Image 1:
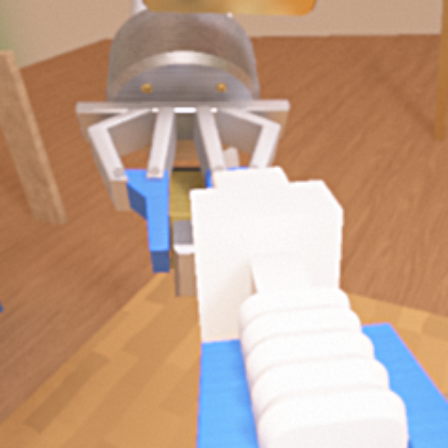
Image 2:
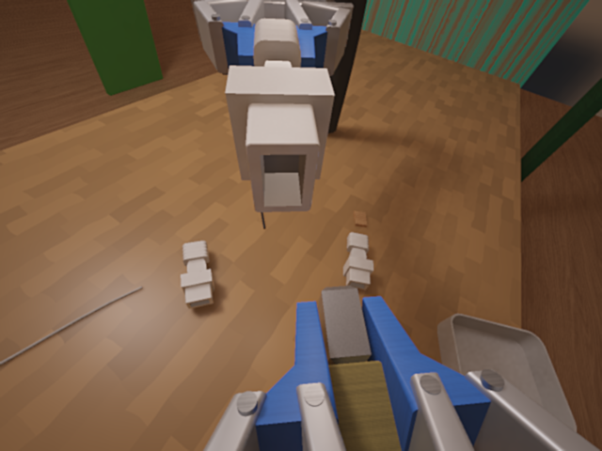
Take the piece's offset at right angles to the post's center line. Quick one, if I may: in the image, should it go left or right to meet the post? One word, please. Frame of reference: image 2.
right

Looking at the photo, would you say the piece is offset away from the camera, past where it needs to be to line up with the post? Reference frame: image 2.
No
